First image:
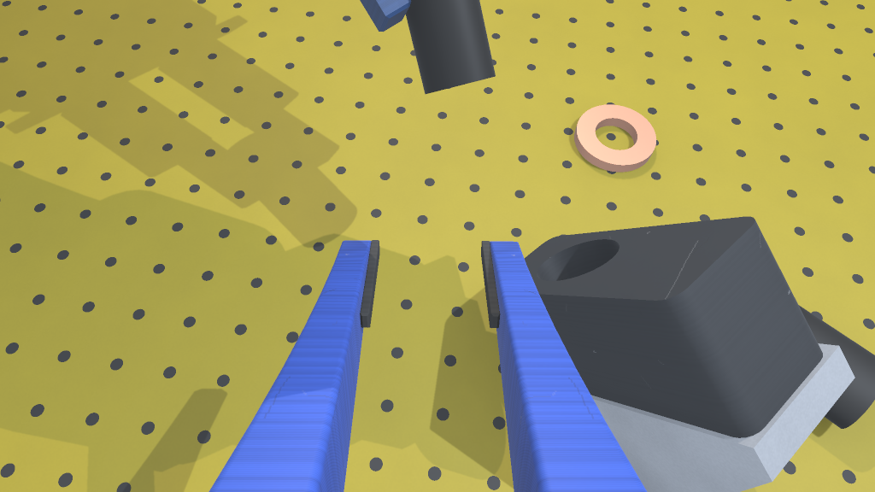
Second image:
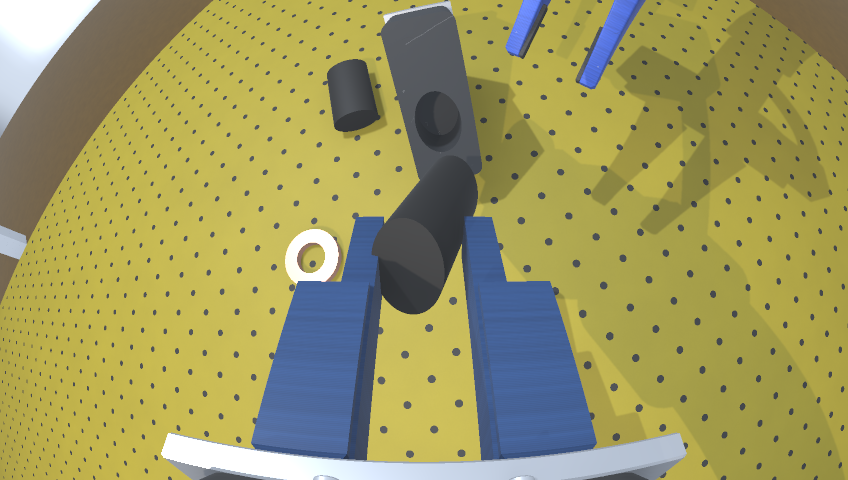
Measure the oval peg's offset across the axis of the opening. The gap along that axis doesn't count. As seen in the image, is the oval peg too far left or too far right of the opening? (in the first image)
Too far left

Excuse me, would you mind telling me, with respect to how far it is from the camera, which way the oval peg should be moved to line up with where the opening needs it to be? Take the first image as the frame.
Nearer the camera

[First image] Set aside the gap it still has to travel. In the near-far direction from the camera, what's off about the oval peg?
It's too far from the camera.

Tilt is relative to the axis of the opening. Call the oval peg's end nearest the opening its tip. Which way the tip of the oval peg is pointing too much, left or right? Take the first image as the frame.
It points too much to the left.

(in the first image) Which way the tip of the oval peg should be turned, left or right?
It should be turned to the right.
